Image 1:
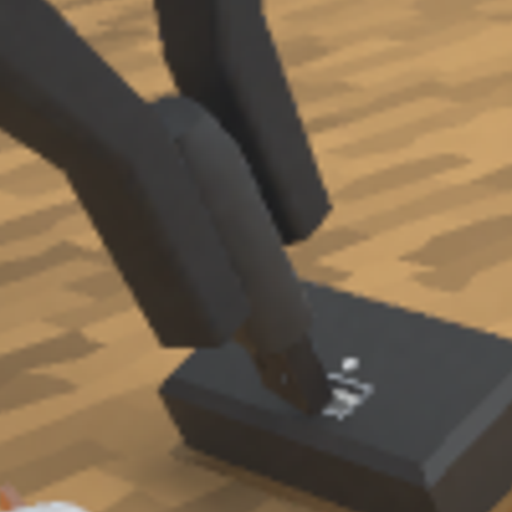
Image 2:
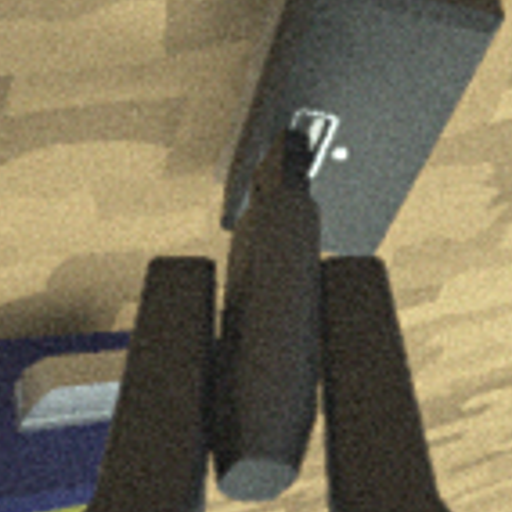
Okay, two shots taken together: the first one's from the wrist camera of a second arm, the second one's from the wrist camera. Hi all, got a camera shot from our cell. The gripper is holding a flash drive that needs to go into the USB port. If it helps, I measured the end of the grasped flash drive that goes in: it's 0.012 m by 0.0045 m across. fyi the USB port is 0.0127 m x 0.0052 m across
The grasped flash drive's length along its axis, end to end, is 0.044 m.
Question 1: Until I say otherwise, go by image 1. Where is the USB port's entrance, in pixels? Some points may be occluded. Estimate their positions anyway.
(324, 391)
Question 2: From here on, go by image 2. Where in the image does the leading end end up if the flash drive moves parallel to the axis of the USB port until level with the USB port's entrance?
(281, 140)
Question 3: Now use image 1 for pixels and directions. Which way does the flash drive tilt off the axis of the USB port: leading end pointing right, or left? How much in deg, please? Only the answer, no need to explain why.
0°
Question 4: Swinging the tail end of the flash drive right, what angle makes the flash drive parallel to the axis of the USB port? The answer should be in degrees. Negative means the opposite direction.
0
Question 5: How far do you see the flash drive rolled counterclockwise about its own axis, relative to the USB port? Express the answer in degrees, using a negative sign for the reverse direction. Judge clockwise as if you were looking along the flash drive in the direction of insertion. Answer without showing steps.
-10
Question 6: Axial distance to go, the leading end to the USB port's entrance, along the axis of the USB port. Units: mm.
2.8 mm
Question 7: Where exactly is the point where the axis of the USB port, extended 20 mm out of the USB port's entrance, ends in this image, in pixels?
(271, 274)
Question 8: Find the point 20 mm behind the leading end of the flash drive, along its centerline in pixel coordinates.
(245, 276)
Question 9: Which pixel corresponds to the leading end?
(301, 393)
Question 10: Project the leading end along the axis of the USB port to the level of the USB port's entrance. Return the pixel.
(308, 409)
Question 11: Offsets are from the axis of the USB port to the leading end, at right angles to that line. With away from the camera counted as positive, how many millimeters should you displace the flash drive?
2.1 mm
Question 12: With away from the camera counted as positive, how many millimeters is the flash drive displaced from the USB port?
-2.1 mm
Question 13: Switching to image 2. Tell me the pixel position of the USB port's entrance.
(305, 144)
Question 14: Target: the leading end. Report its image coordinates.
(280, 154)
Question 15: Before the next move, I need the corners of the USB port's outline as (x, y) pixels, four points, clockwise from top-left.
(300, 111), (334, 118), (310, 175), (278, 167)
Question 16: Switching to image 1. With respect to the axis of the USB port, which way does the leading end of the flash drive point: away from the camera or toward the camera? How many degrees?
1° away
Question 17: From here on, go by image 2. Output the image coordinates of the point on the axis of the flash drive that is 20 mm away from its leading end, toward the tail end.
(271, 273)
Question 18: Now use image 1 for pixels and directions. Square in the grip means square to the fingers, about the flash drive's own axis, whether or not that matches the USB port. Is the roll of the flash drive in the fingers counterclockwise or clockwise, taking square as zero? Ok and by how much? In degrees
24° clockwise
